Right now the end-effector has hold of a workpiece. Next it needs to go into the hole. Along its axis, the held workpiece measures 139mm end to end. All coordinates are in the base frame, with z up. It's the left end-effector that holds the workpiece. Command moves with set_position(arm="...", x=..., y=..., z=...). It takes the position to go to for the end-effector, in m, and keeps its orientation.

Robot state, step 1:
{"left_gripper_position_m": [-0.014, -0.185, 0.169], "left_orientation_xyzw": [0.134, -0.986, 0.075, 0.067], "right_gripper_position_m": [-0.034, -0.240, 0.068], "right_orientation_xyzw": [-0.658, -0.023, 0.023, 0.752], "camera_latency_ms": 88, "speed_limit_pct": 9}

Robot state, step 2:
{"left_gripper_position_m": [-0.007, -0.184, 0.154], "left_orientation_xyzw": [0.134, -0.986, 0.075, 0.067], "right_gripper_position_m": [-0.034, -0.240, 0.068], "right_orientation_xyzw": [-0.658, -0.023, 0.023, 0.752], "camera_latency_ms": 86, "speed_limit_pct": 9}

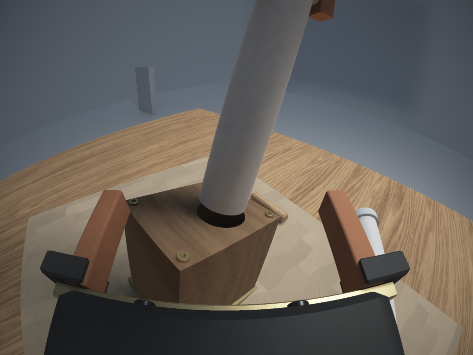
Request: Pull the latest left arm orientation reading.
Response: [0.134, -0.986, 0.075, 0.067]
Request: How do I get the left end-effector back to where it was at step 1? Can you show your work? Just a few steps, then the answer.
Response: Now at [-0.007, -0.184, 0.154]
Move by [-0.007, -0.001, 0.015]
x: -0.007 - 0.007 = -0.014
y: -0.184 - 0.001 = -0.185
z: 0.154 + 0.015 = 0.169
Final answer: set_position(arm="left", x=-0.014, y=-0.185, z=0.169)
